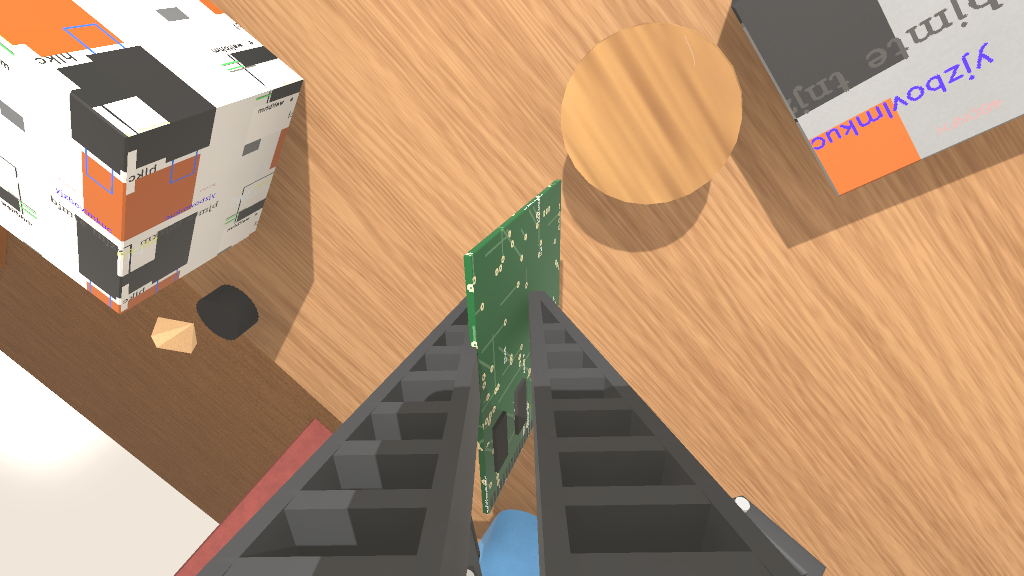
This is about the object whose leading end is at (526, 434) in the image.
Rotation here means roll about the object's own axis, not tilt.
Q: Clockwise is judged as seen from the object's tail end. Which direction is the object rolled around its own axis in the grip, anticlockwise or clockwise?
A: Clockwise
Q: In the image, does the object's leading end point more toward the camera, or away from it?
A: Away
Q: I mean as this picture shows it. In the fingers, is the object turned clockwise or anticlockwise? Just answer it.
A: Clockwise
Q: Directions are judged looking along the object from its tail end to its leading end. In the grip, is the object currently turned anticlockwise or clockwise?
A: Clockwise
